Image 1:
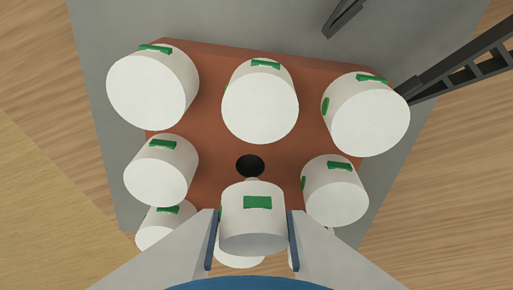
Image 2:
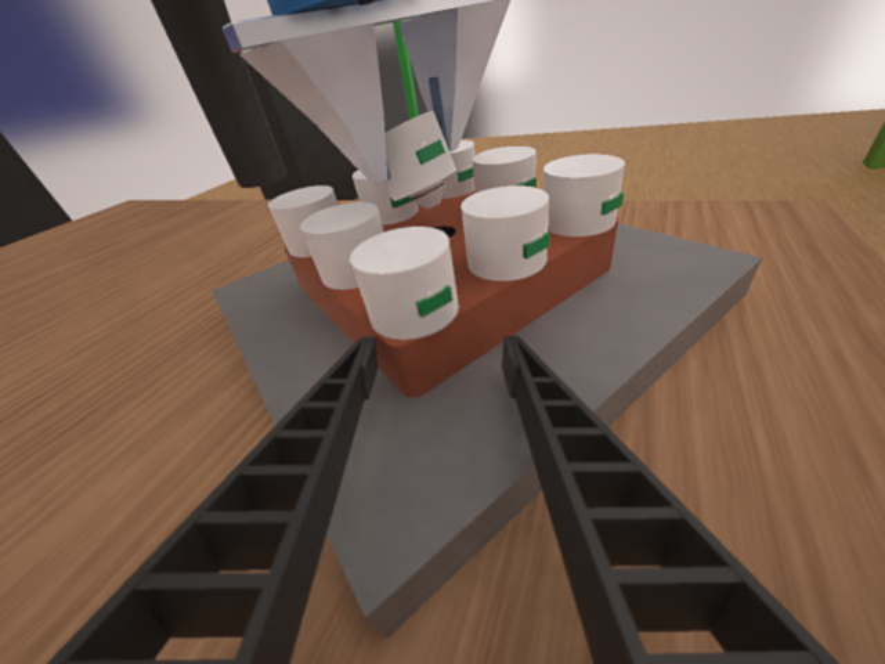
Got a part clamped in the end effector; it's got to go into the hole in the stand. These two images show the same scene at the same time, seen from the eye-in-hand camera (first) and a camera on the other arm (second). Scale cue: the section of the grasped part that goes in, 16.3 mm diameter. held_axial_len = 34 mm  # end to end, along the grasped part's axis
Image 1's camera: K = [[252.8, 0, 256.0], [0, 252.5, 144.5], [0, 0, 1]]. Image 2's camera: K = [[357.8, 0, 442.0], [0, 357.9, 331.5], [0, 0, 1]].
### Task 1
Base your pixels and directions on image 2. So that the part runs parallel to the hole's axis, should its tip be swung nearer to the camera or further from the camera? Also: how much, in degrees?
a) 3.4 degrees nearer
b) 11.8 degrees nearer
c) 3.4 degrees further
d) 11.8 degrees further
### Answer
d
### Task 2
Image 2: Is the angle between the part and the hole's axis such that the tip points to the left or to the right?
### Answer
right
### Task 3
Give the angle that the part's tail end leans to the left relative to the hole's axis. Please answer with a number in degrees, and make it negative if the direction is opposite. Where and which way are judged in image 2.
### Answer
15.1
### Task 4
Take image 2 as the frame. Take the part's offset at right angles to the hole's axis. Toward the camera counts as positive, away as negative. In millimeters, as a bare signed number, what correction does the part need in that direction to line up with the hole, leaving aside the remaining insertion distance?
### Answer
-2.2
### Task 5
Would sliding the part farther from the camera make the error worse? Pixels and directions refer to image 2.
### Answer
No
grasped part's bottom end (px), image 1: (252, 180)
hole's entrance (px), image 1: (250, 166)
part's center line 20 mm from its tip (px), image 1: (253, 216)
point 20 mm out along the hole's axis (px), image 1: (248, 189)
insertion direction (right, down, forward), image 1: [0.04, -0.52, 0.85]
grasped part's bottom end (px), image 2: (433, 205)
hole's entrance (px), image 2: (438, 233)
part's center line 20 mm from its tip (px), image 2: (414, 161)
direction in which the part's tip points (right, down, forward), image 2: [0.41, 0.81, 0.42]
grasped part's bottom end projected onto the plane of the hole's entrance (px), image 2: (438, 235)
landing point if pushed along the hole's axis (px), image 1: (253, 164)
